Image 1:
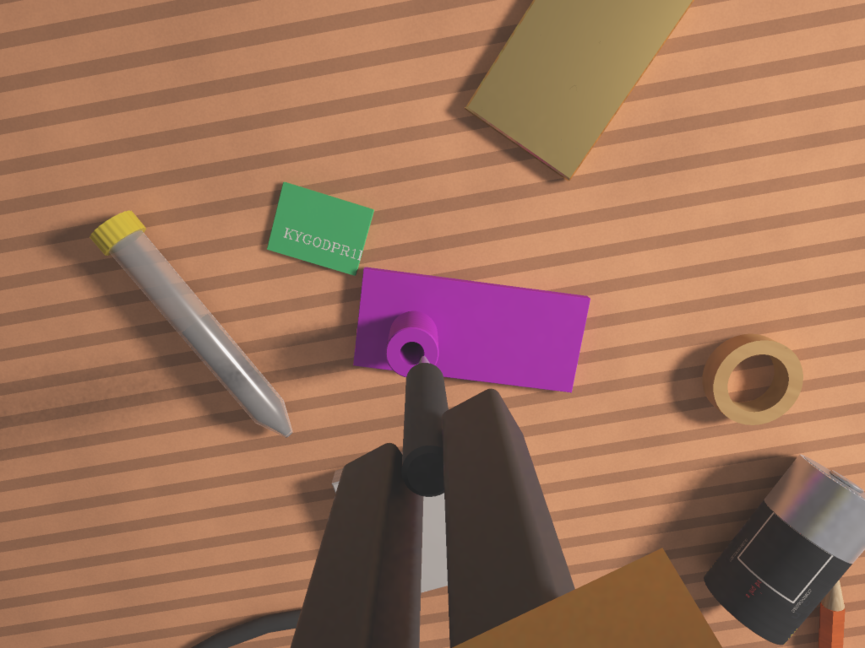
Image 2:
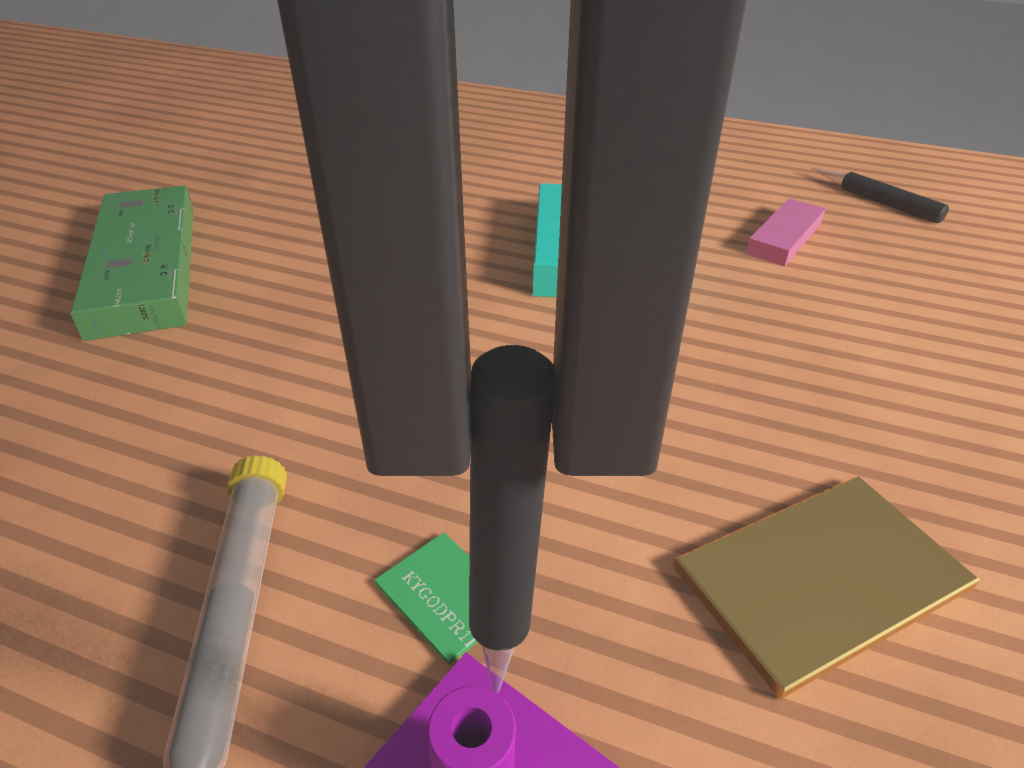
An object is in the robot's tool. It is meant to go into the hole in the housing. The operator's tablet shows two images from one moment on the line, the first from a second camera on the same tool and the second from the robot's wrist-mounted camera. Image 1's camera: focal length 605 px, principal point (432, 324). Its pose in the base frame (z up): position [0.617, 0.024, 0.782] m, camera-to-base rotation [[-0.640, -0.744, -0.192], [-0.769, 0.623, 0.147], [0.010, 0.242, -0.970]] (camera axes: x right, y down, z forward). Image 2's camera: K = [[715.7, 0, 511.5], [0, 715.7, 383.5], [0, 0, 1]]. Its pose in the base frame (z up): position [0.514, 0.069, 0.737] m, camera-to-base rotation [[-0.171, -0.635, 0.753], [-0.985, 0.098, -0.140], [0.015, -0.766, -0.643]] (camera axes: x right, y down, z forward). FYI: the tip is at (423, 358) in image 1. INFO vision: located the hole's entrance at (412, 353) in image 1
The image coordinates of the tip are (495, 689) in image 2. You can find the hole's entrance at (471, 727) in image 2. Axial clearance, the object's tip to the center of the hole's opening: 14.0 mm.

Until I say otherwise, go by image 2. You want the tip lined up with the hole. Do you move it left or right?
left
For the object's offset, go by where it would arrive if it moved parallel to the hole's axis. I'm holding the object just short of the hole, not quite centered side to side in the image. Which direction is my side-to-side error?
Rightward.
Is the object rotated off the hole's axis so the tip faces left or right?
left
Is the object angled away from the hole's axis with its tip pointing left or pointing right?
left
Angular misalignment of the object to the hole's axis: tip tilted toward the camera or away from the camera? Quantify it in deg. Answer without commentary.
toward, 1°
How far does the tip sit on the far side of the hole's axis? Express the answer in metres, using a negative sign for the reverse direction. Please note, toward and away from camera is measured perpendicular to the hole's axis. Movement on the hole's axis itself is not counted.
0.0002
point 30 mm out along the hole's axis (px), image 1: (409, 385)
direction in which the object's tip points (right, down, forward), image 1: [-0.03, -0.22, 0.98]
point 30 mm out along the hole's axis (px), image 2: (468, 644)
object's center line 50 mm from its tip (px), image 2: (506, 504)
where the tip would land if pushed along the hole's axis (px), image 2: (495, 725)
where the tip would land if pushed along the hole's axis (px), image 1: (423, 345)
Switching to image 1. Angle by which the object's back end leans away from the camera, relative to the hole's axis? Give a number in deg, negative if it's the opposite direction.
-1
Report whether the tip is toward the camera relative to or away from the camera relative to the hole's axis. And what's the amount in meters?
toward, 0.0029 m
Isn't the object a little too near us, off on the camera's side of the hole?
Yes
